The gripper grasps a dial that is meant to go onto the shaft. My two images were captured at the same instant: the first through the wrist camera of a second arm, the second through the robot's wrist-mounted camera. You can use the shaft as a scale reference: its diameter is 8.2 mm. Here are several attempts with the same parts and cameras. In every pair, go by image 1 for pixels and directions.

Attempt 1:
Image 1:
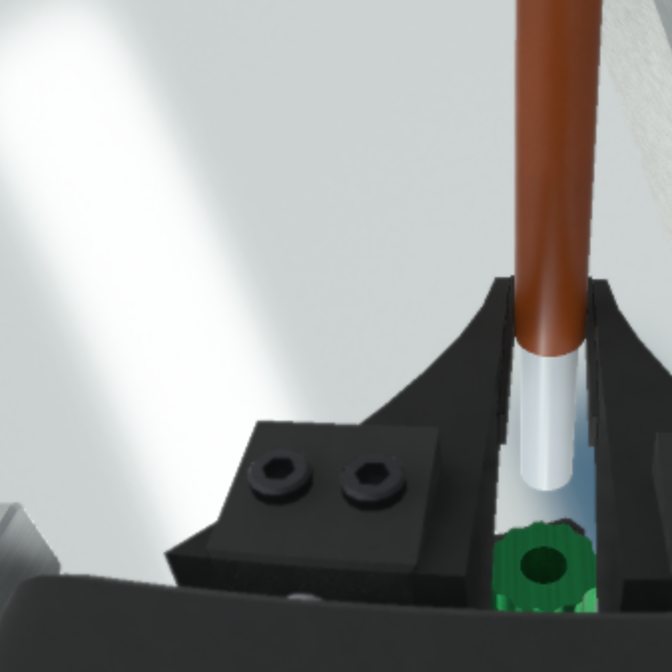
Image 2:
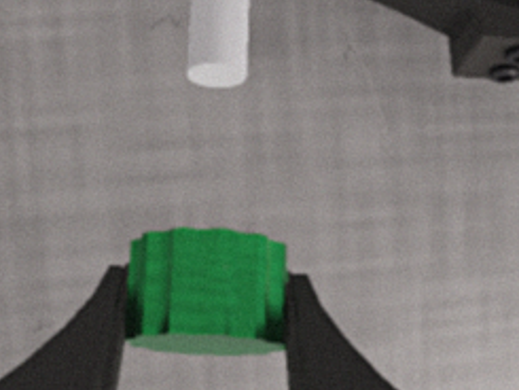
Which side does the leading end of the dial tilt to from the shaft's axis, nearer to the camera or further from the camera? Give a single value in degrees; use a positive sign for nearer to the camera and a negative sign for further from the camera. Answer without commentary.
0

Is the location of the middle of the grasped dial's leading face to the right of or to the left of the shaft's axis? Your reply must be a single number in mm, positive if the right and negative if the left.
0.0

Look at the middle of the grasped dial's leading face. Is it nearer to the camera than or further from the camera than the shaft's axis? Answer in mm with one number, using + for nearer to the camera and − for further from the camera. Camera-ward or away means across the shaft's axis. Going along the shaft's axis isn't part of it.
0.0

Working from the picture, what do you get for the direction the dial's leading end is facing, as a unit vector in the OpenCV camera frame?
[0.02, -0.81, -0.59]

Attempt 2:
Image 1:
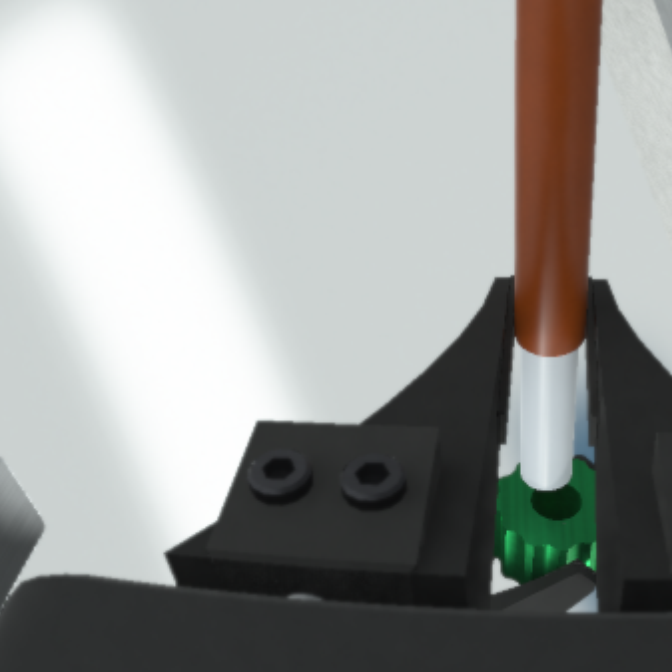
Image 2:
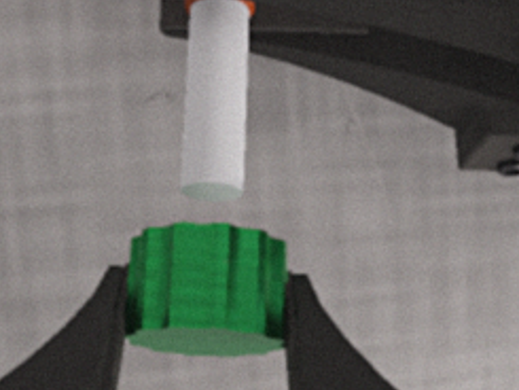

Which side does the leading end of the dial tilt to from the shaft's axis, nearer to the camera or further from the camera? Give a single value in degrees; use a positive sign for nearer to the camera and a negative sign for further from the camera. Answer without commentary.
0

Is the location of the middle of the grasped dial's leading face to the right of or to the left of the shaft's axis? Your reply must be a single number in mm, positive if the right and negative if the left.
1.8

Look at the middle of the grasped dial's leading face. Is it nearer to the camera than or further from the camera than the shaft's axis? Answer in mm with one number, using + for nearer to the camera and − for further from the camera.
0.1

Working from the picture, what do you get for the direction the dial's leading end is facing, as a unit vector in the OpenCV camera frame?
[0.06, -0.80, -0.59]

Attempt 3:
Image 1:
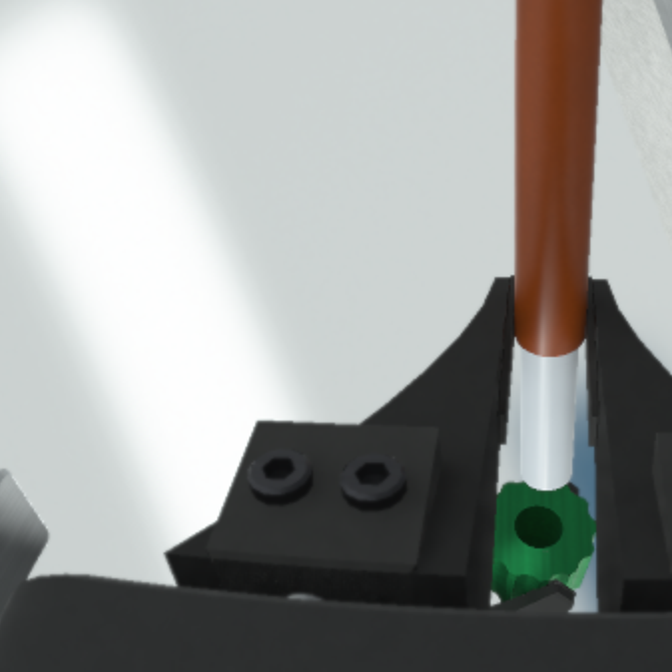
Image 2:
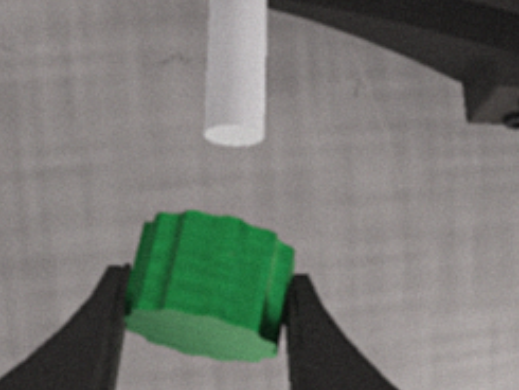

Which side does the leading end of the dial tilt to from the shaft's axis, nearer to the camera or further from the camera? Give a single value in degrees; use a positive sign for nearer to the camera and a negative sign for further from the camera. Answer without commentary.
10

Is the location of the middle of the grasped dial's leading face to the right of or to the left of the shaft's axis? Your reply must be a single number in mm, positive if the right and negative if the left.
-1.0

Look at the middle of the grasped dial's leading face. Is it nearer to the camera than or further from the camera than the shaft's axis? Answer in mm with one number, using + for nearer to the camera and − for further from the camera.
-1.6

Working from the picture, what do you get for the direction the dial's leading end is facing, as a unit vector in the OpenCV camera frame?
[0.14, -0.68, -0.72]
